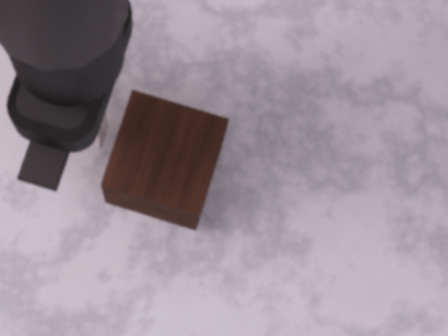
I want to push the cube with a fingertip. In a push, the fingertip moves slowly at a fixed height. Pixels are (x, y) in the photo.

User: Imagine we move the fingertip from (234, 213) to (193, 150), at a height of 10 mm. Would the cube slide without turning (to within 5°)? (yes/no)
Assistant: no
